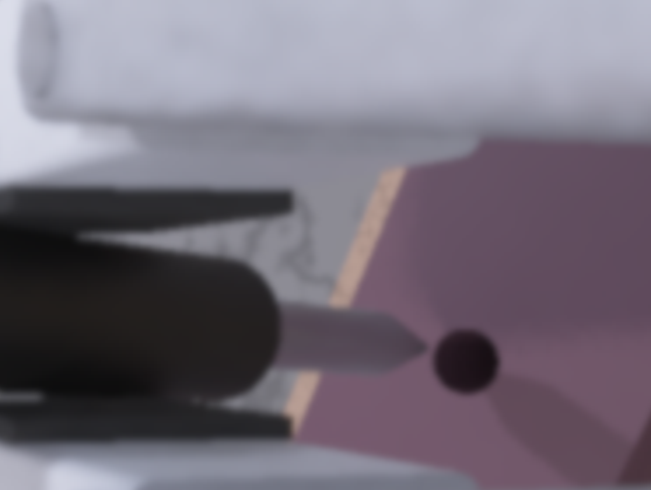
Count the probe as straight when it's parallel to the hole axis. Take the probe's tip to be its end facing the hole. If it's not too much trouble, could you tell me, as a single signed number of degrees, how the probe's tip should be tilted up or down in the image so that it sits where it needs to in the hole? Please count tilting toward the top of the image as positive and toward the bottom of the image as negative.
+3.3°
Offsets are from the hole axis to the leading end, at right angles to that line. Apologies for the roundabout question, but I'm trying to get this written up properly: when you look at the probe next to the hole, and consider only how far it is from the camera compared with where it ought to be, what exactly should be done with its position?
Move it closer to the camera
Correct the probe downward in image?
Yes
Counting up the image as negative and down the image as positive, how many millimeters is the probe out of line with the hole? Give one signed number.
-1.4 mm
